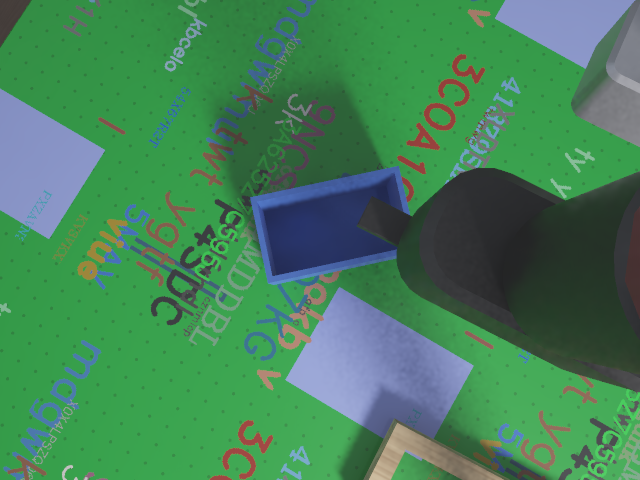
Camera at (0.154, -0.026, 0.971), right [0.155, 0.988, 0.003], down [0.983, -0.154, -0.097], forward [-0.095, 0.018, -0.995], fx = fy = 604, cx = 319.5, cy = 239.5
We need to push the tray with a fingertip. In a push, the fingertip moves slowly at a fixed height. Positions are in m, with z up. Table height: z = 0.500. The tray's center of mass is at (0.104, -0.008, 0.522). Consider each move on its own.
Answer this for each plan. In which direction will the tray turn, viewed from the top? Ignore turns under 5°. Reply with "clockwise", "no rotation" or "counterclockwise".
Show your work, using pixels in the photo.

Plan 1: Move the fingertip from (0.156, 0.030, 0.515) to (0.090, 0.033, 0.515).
Center of mass: (332, 229)
Path: (393, 289) to (382, 203)
Looking along the push, its line passes 0.040 m right of the center of mass.
Pushing on the right turns it counterclockwise.
Answer: counterclockwise

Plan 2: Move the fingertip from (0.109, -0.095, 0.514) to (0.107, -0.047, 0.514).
Center of mass: (332, 229)
Path: (220, 254) to (282, 241)
The line of the push goes through the center of mass.
That leaves almost no lever to turn it.
Answer: no rotation
